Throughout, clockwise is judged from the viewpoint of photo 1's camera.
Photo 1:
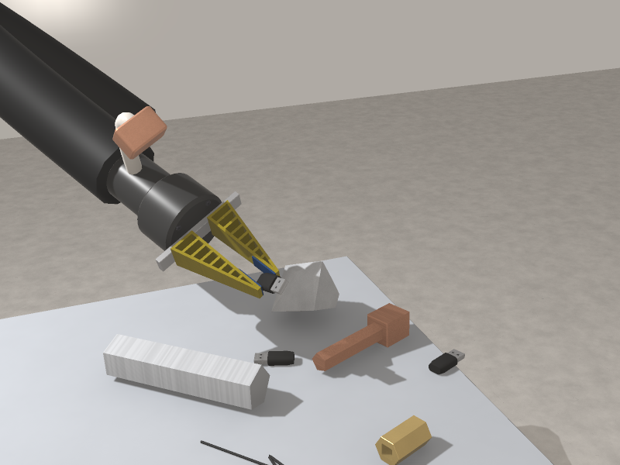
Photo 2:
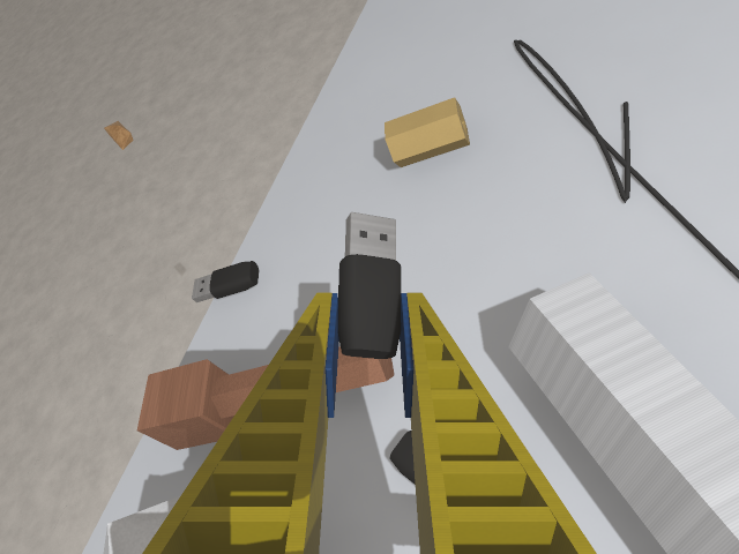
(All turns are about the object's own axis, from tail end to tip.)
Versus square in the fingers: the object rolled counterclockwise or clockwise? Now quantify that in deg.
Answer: Counterclockwise, 19°
